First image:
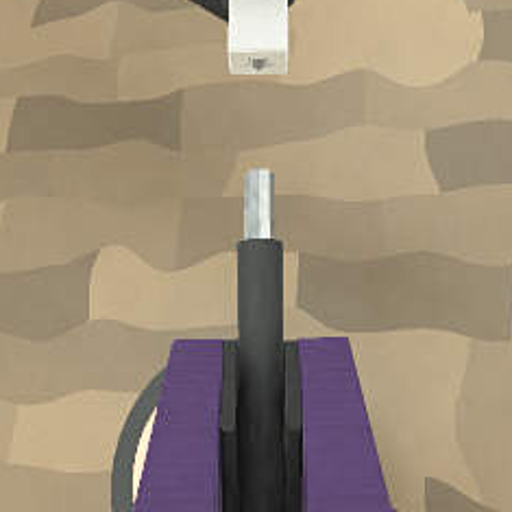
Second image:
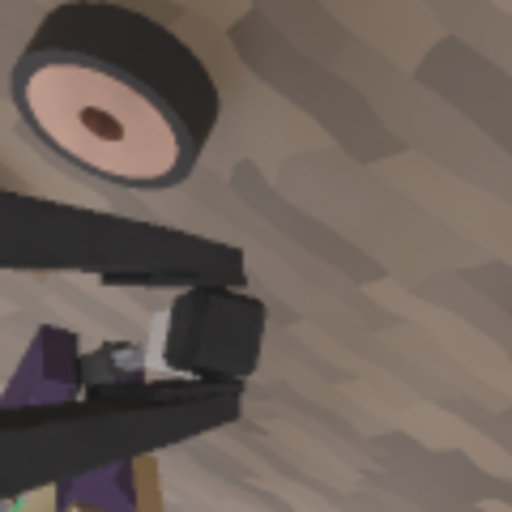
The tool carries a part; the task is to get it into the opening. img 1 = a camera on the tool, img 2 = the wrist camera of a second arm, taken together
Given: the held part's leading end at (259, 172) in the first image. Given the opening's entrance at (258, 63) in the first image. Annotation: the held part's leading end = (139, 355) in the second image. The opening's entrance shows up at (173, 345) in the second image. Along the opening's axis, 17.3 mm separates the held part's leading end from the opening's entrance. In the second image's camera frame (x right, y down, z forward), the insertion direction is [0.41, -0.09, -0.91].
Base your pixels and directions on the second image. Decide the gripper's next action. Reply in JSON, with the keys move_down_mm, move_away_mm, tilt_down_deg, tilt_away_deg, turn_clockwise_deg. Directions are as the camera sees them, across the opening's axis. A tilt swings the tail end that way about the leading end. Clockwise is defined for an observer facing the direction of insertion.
{"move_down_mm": 0.0, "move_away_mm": 0.0, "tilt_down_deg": 0, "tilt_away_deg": 0, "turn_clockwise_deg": 0}
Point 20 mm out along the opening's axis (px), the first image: (259, 190)
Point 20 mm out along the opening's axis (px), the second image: (134, 356)
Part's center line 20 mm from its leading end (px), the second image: (106, 364)
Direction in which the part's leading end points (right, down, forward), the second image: [0.41, -0.09, -0.91]
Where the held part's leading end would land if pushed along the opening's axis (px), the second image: (173, 345)
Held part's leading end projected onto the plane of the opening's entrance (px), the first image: (258, 63)
